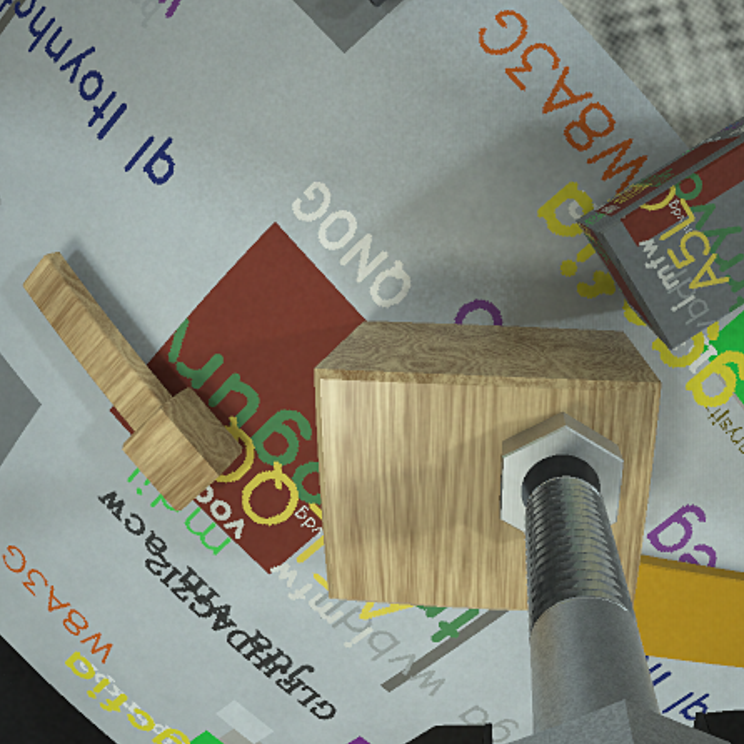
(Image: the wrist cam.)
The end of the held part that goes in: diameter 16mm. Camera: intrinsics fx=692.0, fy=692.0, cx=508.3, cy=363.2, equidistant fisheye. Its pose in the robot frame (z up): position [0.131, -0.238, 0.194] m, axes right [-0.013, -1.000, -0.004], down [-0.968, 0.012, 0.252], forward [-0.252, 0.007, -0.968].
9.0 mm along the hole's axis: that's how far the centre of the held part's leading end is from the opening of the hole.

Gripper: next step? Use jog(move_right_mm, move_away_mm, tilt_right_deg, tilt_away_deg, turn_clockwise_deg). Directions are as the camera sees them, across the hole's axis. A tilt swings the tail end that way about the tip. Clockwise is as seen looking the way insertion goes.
jog(-0.1, -0.1, 0, 0, 0)

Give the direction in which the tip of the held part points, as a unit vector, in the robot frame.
[0.00, 0.00, -1.00]

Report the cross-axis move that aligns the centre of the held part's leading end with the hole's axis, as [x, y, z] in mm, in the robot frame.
[0.1, 0.1, 0.0]

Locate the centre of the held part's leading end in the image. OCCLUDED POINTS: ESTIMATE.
[564, 511]

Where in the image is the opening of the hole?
[561, 491]

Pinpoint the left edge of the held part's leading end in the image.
[528, 517]

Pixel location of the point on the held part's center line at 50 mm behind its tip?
[590, 678]

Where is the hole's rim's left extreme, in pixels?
[521, 497]

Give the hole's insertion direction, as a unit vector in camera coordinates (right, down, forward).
[0.00, -0.25, 0.97]

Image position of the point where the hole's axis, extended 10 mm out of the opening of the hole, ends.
[564, 513]

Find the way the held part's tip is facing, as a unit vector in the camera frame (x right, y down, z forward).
[0.00, -0.25, 0.97]

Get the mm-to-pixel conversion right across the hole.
4.8

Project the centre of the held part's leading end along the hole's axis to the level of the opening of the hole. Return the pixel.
[561, 491]

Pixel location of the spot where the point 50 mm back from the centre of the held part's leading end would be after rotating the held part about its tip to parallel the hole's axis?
[590, 678]
